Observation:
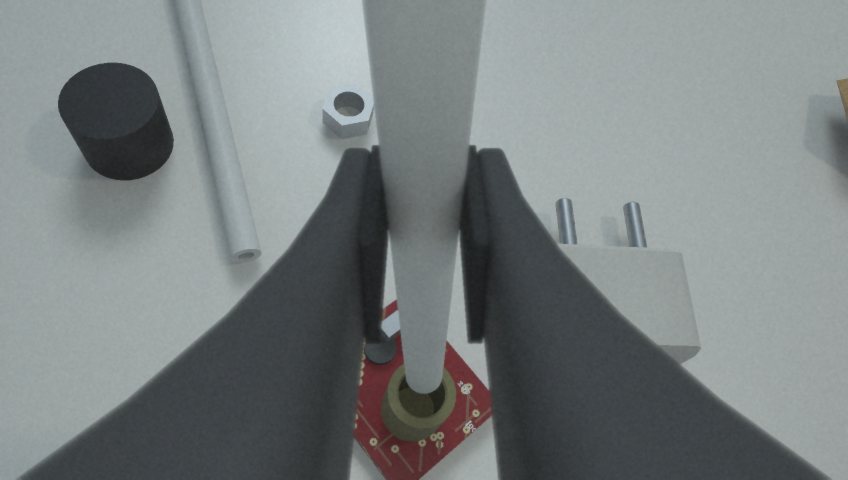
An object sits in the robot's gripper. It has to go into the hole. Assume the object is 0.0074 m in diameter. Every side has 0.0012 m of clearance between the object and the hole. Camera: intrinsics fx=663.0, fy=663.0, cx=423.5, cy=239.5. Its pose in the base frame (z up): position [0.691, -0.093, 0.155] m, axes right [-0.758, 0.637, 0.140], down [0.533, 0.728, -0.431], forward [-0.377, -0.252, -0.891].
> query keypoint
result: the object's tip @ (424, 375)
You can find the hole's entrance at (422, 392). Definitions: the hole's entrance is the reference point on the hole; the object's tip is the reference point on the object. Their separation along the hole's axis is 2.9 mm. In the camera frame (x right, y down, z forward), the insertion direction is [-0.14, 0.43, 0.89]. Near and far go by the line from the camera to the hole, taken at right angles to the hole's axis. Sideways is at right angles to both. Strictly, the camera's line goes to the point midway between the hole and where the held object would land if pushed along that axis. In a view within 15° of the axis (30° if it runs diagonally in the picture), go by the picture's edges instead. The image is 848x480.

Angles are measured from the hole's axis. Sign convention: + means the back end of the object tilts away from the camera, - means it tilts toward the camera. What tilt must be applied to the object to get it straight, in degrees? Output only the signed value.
+6

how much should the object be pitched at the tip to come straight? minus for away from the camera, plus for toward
+6°

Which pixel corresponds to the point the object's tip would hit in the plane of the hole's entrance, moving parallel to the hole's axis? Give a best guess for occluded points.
(422, 378)

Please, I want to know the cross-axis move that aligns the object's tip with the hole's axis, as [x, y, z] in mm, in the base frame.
[1.8, 2.3, 0.0]

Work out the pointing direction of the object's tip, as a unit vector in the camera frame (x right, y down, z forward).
[0.00, 0.41, 0.91]

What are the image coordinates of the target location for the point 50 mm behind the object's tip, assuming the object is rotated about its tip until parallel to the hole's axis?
(475, 282)

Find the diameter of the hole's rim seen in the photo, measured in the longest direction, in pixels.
48 px

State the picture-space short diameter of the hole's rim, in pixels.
46 px

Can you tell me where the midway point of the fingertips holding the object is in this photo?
(423, 192)

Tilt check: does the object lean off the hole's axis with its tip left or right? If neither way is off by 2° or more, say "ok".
right

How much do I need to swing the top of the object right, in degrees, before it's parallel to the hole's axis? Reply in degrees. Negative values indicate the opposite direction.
6

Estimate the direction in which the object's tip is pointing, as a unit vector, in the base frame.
[-0.13, 0.06, -0.99]

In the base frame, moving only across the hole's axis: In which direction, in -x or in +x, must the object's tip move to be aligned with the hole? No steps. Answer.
+x

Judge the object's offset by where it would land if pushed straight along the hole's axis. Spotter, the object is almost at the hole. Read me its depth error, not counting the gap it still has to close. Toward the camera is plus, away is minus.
-2.5 mm

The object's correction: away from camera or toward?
Toward the camera.

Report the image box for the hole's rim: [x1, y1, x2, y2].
[398, 369, 445, 417]

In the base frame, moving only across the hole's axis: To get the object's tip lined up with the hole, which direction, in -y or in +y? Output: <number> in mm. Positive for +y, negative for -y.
2.3

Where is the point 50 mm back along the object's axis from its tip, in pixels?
(424, 292)
